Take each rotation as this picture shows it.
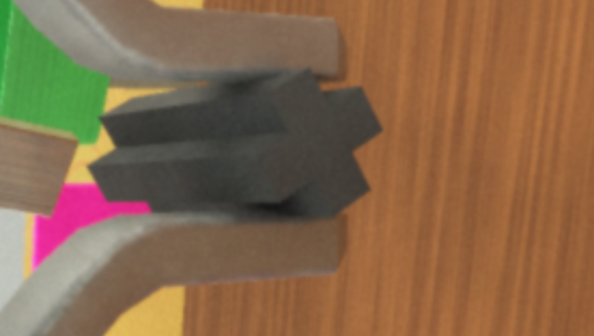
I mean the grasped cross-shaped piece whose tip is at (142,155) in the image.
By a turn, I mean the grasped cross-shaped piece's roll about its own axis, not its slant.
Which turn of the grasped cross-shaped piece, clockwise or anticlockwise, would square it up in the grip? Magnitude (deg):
29° clockwise
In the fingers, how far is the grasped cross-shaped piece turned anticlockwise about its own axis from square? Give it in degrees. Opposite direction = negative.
29
